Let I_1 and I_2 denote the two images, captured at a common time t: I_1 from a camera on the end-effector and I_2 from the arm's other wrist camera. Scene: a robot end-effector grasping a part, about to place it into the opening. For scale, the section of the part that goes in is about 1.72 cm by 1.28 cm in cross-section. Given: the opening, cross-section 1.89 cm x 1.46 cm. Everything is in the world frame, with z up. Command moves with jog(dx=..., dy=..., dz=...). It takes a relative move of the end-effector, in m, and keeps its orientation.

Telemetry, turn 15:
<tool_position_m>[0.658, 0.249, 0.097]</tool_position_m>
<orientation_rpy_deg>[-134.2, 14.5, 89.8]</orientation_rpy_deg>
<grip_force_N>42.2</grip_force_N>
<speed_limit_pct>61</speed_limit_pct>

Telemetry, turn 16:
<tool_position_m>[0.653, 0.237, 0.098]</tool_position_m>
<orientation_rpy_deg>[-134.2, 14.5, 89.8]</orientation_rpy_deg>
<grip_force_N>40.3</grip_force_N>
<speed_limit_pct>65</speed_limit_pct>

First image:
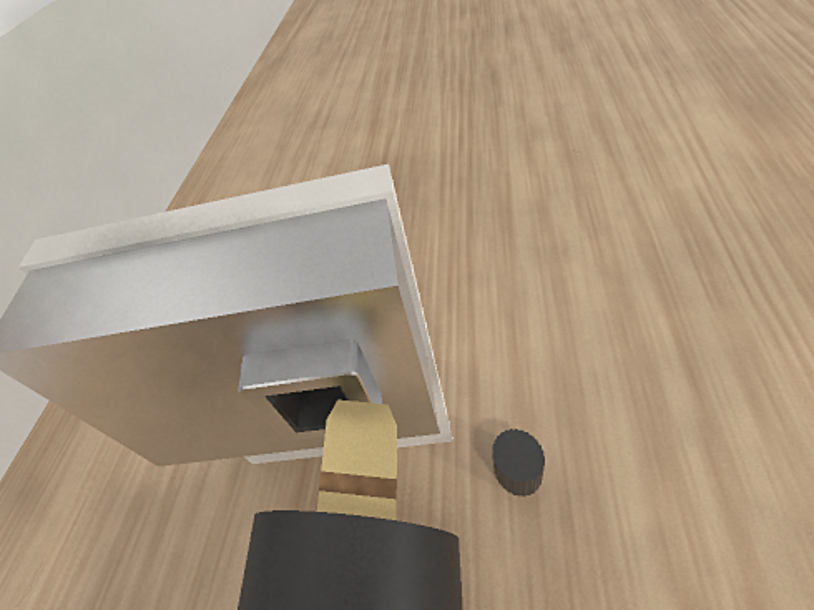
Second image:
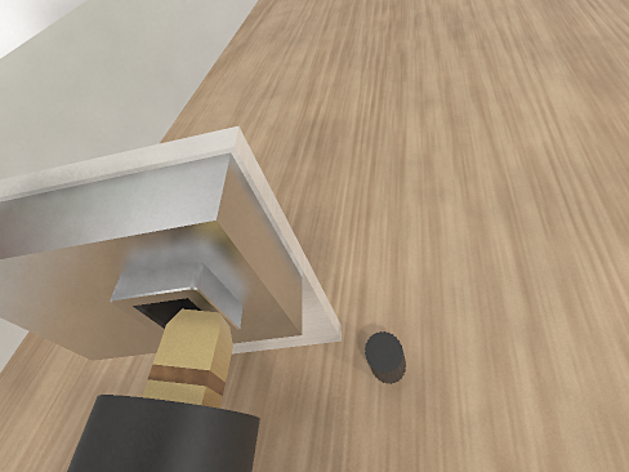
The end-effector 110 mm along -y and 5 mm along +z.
jog(dx=0.000, dy=-0.110, dz=0.005)
